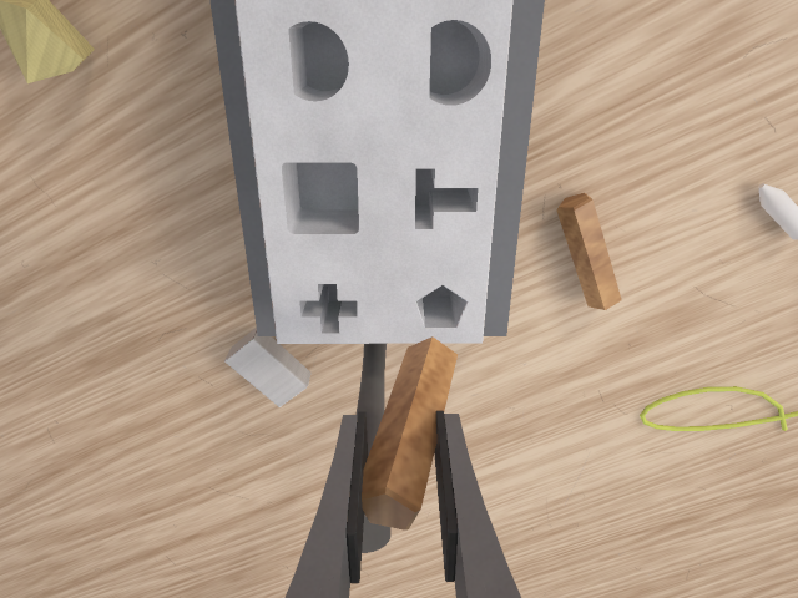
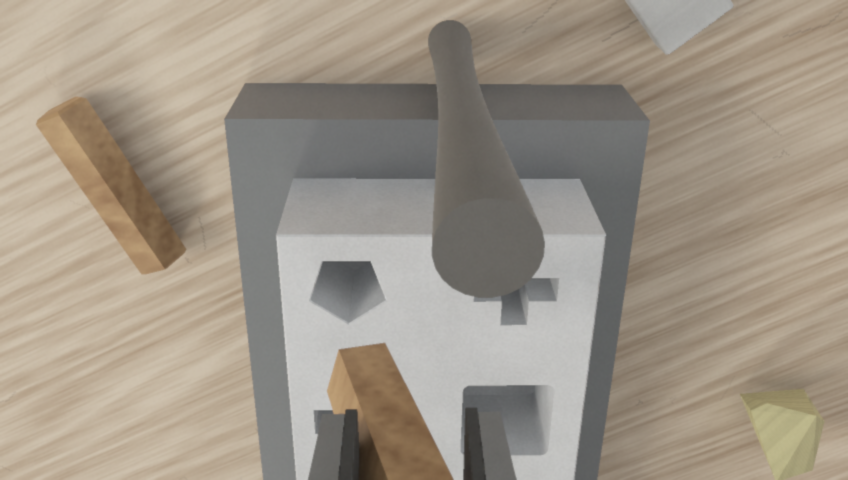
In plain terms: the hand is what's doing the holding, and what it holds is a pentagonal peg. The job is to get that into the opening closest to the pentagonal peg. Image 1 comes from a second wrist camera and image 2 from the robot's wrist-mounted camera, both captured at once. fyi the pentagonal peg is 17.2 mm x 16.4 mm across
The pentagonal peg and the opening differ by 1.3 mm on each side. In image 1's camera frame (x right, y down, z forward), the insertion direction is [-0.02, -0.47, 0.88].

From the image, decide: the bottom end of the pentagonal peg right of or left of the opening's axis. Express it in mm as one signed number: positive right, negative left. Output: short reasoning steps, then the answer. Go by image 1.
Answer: Tip at [432, 355], opening at [441, 309]
Gap along the axis ≈ 34.3 mm
Pushed straight in, it lands at [427, 307]
Its miss has a component of 13.3 px left
Scale that way ≈ 2.52 px/mm
Offset = 13.3 / 2.52 = 5.3 mm
=> -5.3

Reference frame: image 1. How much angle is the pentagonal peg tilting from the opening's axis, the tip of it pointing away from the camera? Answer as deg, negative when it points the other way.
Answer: -6

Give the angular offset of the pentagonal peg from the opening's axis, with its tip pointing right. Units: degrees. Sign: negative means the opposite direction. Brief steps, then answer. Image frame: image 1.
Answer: Tip at [432, 355]
50 mm back along its center line: [396, 477]
If it were straight, that would be at [444, 463]
The difference has a component of 50.0 px left
At about 3.82 px/mm, that's 50.0 / 3.82 = 13.1 mm
Its tail end leans asin(13.1 / 50) = 15° that way, so its tip points right
=> 15

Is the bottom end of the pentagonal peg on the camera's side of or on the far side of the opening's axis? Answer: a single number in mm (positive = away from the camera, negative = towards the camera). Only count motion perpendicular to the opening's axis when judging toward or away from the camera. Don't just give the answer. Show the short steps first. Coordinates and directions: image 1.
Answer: Image 1: tip at [432, 355], opening at [441, 309]
Image 2: tip at [362, 372], opening at [347, 290]
Let g be the gap along the axis, d the offset away from image 1's camera, and s the offset to the right in image 1
s ≈ -5.3 mm
In image 1 it looks 15.0 mm out along the axis: 0.49 g + 0.87 d + 0.02 s = 15.0
In image 2 it looks 18.2 mm out along the axis: 0.52 g - 0.82 d + 0.24 s = 18.2
Solving: g = 34.3 mm, d = -2.0 mm
=> -2.0
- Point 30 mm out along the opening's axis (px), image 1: [447, 350]
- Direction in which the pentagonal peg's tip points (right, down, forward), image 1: [0.23, -0.57, 0.79]
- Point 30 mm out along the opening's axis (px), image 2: [339, 357]
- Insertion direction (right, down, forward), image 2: [-0.02, -0.47, 0.88]
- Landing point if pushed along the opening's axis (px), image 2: [368, 293]
